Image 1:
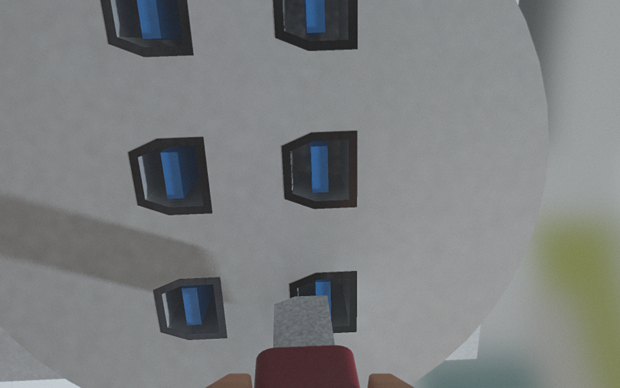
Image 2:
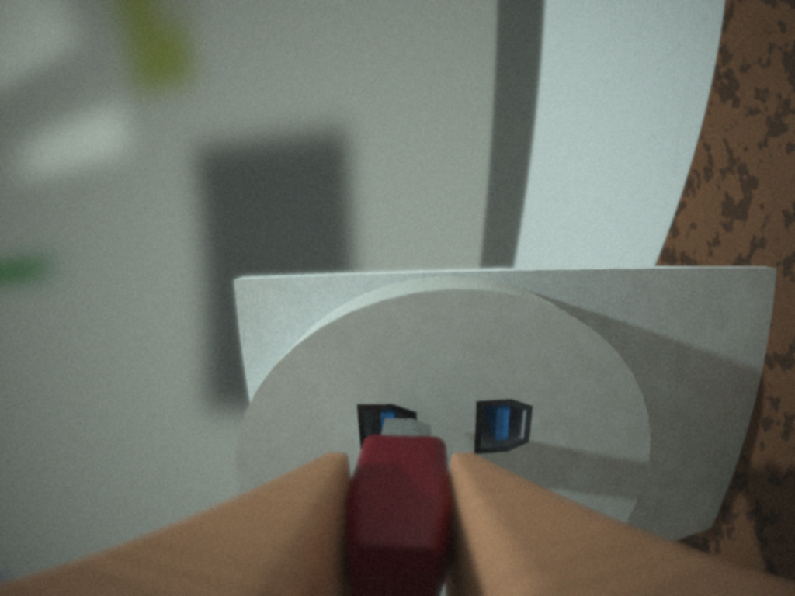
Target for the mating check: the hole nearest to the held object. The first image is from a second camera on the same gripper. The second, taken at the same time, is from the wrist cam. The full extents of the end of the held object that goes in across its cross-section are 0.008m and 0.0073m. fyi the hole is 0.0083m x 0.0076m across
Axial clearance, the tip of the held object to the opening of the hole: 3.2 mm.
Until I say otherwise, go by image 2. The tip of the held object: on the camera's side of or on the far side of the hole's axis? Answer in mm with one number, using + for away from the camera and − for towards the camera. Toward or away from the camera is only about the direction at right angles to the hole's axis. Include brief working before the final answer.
Image 2: tip at [408, 440], hole at [387, 431]
Image 1: tip at [300, 318], hole at [323, 303]
Let g be the gap along the axis, d the offset away from image 2's camera, and s the offset to the right in image 2
s ≈ 3.4 mm
In image 2 it looks 1.1 mm out along the axis: 0.5 g + 0.87 d - 0.04 s = 1.1
In image 1 it looks 1.6 mm out along the axis: 0.56 g - 0.82 d - 0.13 s = 1.6
Solving: g = 3.1 mm, d = -0.4 mm
Final answer: -0.4
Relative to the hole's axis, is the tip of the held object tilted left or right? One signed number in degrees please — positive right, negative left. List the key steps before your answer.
Tip at [408, 440]
30 mm back along its center line: [394, 571]
If it were straight, that would be at [404, 587]
The difference has a component of 11.2 px left
At about 10.36 px/mm, that's 11.2 / 10.36 = 1.1 mm
Its tail end leans asin(1.1 / 30) = 2° that way, so its tip points right
Final answer: 2
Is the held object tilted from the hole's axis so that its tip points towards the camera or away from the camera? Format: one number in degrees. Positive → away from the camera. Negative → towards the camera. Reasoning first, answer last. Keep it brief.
If it were straight, the held object would be seen about 31° from end-on
It's seen about 26° from end-on
Its tail end leans 31 - 26 = 5° towards the camera, so its tip points away from the camera
Final answer: 5
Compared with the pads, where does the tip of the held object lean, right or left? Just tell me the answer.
Right
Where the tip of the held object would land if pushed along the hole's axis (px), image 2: [408, 430]
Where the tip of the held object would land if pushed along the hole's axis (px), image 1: [300, 305]
